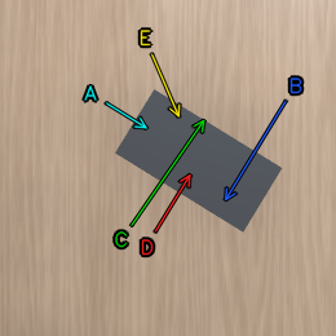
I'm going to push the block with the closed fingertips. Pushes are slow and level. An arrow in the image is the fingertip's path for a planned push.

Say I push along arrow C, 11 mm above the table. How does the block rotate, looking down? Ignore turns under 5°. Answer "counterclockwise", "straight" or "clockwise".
clockwise
